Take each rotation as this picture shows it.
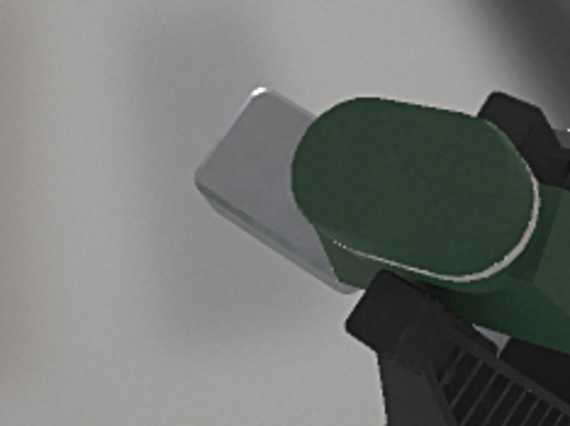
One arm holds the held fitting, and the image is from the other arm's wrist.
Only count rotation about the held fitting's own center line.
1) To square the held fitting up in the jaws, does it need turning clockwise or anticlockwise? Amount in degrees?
13° clockwise
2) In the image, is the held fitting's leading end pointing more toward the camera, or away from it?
toward
